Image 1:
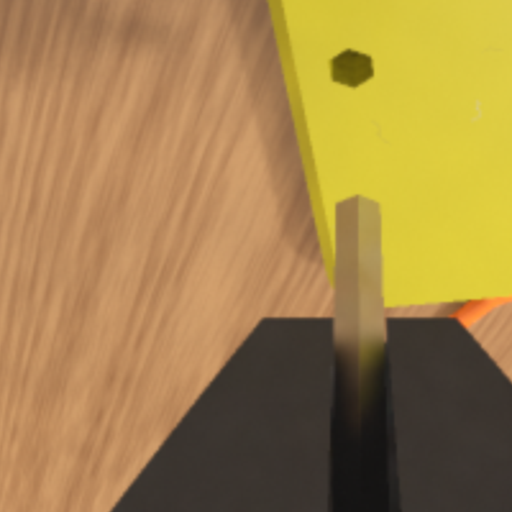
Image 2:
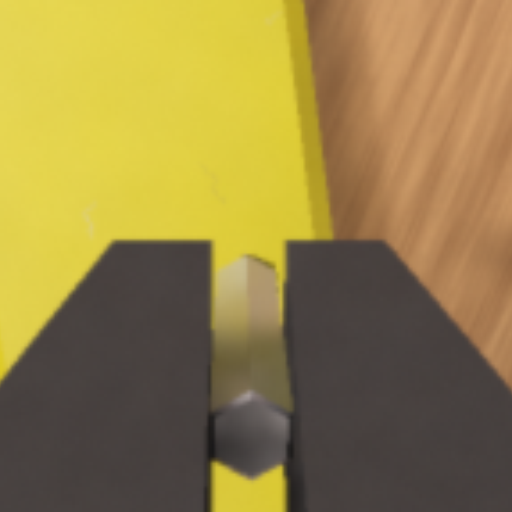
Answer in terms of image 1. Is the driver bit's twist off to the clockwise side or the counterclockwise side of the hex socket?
clockwise
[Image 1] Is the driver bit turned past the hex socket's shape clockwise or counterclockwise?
clockwise
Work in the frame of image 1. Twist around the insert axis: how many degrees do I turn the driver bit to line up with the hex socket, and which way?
8°, counterclockwise
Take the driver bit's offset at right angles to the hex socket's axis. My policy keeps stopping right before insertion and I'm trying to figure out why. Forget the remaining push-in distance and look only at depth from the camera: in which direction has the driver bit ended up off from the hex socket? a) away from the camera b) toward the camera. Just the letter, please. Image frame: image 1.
a
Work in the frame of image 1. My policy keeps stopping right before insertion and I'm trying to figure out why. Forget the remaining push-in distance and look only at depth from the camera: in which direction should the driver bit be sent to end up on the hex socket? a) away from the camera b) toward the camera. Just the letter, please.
b
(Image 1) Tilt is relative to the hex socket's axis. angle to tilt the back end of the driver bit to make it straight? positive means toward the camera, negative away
+3°
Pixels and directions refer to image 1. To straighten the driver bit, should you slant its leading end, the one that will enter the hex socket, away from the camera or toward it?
away
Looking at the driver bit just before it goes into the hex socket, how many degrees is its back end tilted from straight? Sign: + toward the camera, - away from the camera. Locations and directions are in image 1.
-3°
